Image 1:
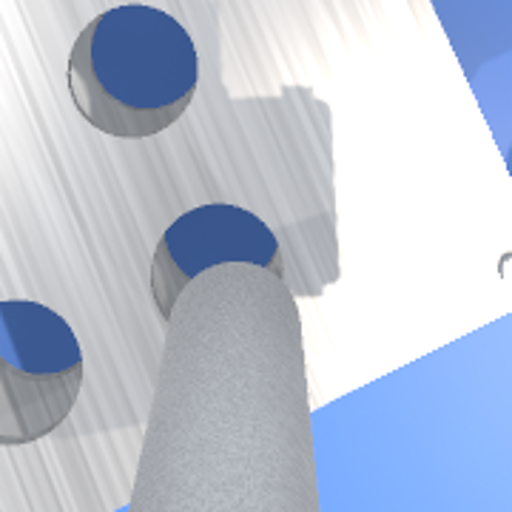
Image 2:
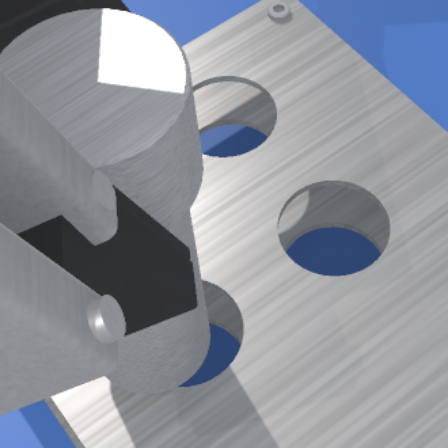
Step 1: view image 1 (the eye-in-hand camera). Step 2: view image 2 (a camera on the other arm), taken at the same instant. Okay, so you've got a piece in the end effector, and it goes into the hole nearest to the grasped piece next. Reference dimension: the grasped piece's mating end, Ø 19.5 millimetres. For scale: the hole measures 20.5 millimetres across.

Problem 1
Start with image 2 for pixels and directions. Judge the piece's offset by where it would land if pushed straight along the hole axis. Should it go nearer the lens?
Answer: No

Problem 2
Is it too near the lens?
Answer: Yes

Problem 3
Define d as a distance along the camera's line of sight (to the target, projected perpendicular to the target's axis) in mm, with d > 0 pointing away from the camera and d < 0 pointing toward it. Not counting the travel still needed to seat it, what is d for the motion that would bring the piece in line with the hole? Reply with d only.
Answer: 2.8

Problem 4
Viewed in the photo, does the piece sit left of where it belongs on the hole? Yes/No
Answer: Yes

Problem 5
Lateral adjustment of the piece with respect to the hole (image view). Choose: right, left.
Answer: Right
